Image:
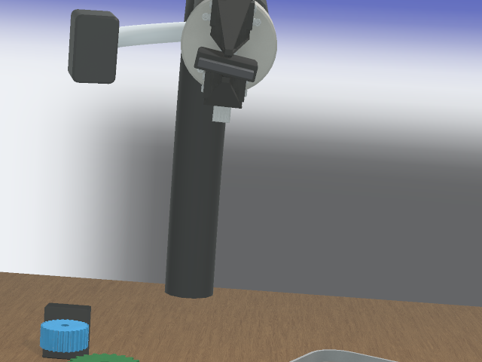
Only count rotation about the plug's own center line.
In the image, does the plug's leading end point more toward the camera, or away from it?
toward

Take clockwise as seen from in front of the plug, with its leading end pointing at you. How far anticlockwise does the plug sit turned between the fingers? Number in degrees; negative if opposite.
-8

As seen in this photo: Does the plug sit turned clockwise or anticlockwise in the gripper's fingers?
clockwise
